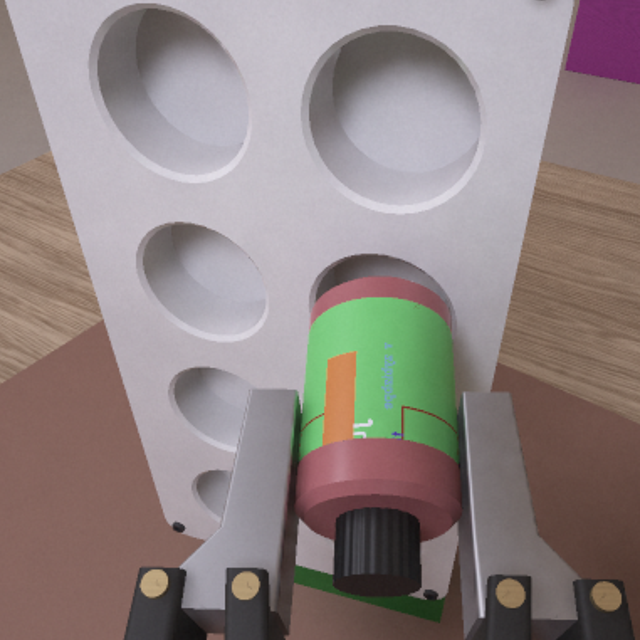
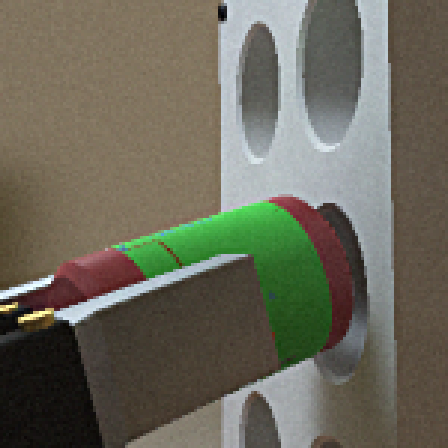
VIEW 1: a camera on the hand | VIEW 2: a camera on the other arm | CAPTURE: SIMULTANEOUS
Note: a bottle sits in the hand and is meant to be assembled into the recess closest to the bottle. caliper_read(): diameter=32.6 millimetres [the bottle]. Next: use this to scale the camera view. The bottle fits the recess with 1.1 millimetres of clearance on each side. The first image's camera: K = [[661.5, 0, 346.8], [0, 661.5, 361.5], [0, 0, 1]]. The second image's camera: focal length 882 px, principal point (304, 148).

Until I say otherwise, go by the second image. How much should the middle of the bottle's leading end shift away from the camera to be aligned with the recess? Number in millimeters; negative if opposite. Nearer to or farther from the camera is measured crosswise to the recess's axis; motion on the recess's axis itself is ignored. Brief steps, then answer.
The second image: leading end at (308, 269), recess at (329, 292)
The first image: leading end at (380, 316), recess at (380, 319)
Let g be the gap along the axis, d the offset away from the second image's camera, and s the offset downward in the second image
s ≈ -4.9 mm
In the second image it looks 4.1 mm out along the axis: 0.92 g + 0.39 d + 0.01 s = 4.1
In the first image it looks -0.4 mm across the axis (right is positive): -0.94 d + 0.34 s = -0.4
Solving: g = 5.1 mm, d = -1.3 mm
=> 1.3
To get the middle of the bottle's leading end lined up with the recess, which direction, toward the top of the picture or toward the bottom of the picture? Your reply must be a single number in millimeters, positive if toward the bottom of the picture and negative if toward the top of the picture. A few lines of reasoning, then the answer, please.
Leading end at (308, 269), recess at (329, 292)
Gap along the axis ≈ 5.0 mm
Pushed straight in, it lands at (331, 268)
Its miss has a component of 23.8 px toward the top of the picture
Scale that way ≈ 4.87 px/mm
Offset = 23.8 / 4.87 = 4.9 mm
=> 4.9
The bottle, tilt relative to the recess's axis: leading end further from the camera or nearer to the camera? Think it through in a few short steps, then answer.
If it were straight, the bottle would be seen about 69° from end-on
It's seen about 57° from end-on
Its tail end leans 69 - 57 = 12° nearer to the camera, so its leading end points further from the camera
=> further
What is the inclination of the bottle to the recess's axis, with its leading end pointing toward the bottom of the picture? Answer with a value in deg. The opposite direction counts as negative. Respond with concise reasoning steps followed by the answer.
Leading end at (308, 269)
10 mm back along its center line: (269, 284)
If it were straight, that would be at (262, 271)
The difference has a component of 13.4 px toward the bottom of the picture
At about 5.05 px/mm, that's 13.4 / 5.05 = 2.7 mm
Its tail end leans asin(2.7 / 10) = 16° that way, so its leading end points toward the top of the picture
=> -16
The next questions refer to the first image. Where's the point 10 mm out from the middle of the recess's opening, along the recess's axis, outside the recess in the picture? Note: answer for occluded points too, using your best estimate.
(370, 344)
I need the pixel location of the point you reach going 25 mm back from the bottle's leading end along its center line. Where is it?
(379, 409)
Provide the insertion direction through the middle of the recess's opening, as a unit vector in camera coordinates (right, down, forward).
[0.28, -0.65, 0.71]
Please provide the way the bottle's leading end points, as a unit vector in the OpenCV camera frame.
[0.04, -0.83, 0.55]
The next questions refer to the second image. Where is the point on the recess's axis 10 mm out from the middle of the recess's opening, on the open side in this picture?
(284, 294)
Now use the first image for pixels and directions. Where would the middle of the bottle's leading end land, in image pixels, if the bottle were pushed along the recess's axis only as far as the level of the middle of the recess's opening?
(385, 303)
